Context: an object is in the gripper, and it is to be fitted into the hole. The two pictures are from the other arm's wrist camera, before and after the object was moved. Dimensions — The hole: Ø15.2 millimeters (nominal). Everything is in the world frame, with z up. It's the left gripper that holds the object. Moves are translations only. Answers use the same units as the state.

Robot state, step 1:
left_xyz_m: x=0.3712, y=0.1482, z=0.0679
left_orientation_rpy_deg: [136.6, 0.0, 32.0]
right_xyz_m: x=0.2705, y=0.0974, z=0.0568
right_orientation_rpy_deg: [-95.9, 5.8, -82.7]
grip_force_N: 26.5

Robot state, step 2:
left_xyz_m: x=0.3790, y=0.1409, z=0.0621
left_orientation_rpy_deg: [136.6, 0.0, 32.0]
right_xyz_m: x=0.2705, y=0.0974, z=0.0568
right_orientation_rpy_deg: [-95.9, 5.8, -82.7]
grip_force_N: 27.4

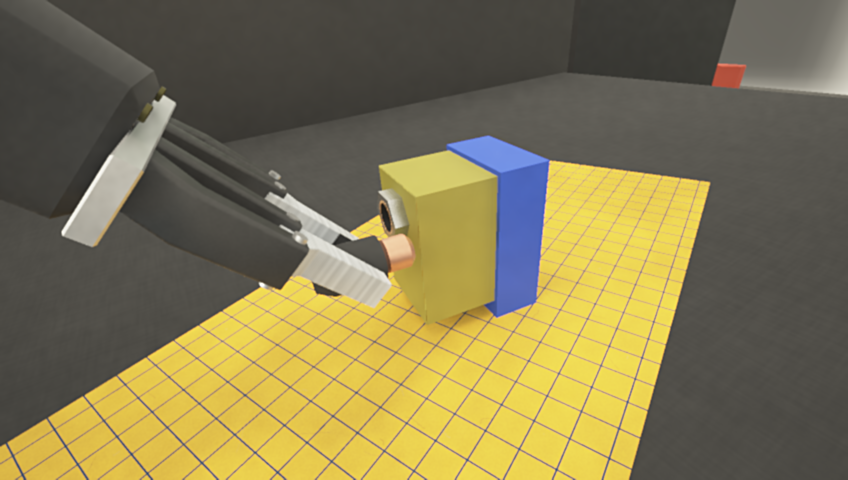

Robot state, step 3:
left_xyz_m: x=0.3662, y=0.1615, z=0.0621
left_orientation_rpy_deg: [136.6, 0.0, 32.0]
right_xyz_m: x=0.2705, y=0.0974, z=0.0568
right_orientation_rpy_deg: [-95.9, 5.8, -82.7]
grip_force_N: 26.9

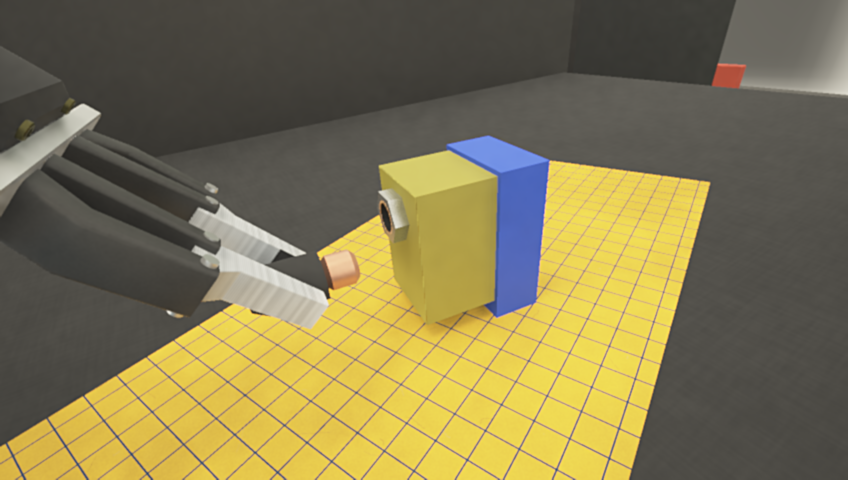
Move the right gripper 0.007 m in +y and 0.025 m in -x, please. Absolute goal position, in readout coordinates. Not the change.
x=0.2455, y=0.1044, z=0.0568
